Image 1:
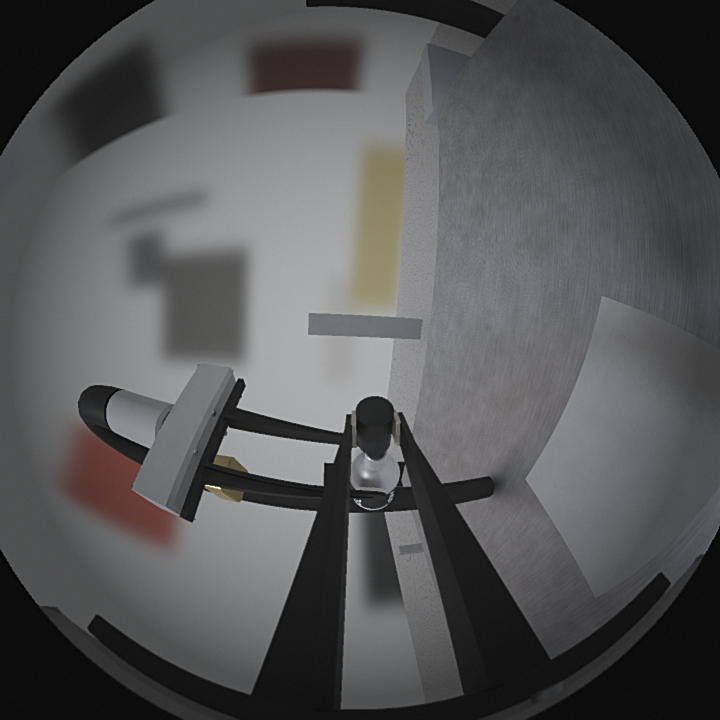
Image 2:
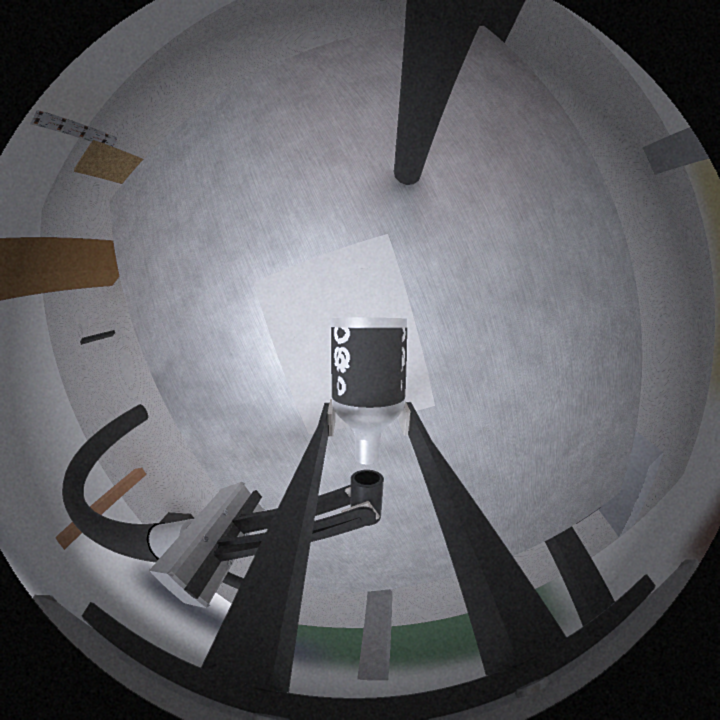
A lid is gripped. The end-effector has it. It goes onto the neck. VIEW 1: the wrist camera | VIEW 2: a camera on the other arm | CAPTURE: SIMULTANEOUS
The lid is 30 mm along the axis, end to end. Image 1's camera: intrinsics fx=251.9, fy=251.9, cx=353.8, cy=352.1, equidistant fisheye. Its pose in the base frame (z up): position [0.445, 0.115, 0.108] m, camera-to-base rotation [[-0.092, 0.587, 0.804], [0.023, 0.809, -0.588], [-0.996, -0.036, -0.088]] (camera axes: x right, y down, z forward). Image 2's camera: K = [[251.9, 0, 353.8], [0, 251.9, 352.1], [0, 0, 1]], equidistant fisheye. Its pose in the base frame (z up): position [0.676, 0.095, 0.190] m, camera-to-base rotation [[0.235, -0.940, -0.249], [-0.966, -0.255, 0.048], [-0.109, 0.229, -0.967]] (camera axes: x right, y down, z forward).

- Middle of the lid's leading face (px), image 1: (374, 441)
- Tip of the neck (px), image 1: (376, 451)
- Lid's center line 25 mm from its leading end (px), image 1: (374, 416)
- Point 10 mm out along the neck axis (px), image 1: (376, 443)
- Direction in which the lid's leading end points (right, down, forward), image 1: [0.05, 0.77, 0.64]
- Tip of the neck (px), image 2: (367, 458)
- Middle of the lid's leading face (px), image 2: (367, 477)
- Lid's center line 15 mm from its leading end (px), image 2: (366, 498)
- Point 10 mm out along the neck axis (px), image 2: (366, 473)
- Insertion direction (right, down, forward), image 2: [0.00, -0.99, -0.11]
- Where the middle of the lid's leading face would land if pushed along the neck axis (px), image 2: (367, 459)
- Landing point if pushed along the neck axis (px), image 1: (373, 451)

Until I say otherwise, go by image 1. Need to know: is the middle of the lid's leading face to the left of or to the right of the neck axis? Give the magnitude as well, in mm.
Left, 2 mm

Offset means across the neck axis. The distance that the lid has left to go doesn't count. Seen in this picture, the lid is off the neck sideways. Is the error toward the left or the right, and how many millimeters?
Toward the left, 2 mm

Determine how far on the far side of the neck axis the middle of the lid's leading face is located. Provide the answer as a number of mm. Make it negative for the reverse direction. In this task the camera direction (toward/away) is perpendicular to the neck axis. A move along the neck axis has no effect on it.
0

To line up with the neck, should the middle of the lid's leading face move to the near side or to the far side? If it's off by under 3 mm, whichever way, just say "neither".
neither
